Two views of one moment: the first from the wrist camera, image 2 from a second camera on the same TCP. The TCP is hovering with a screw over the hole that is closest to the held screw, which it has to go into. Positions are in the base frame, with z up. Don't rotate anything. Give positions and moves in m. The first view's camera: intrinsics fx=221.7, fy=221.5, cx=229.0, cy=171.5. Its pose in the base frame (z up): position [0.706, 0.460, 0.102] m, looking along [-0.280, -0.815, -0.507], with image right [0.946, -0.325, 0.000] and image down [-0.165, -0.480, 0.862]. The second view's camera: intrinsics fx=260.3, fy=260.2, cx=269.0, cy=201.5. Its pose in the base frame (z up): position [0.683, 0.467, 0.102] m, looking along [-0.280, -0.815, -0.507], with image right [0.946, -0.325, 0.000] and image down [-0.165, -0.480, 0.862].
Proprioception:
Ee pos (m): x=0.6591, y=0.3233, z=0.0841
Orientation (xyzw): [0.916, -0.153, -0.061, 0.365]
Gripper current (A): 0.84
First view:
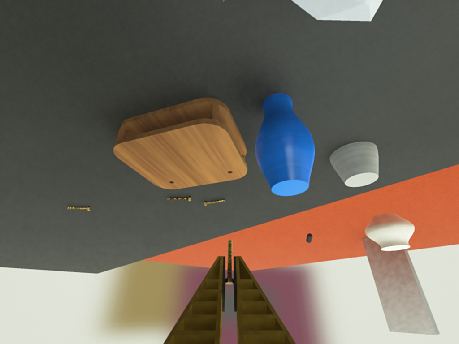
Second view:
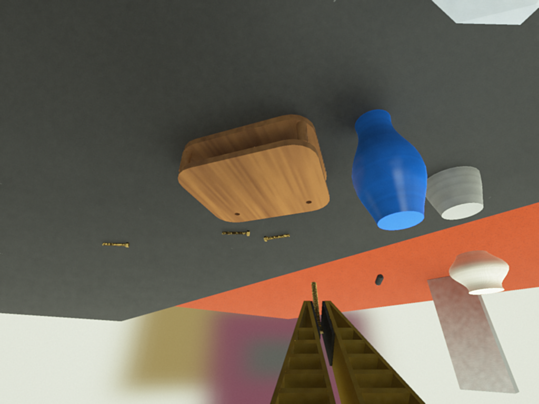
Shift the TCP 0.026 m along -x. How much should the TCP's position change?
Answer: x=-0.0260, y=0.0000, z=0.0000
